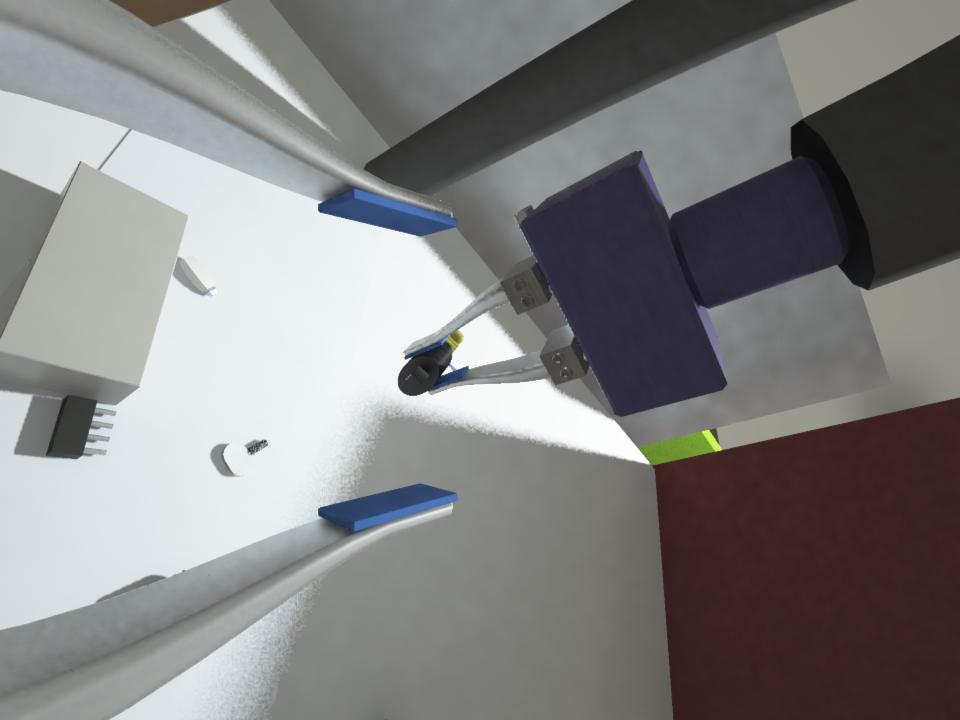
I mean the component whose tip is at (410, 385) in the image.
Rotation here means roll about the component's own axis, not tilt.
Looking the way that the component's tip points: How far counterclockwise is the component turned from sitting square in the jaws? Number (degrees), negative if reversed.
-18
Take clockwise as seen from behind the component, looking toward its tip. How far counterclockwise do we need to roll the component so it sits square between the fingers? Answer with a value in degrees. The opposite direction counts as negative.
18
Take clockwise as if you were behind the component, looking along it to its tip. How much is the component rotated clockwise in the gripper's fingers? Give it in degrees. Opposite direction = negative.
18
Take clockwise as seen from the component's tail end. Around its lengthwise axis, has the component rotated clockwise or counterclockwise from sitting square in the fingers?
Clockwise
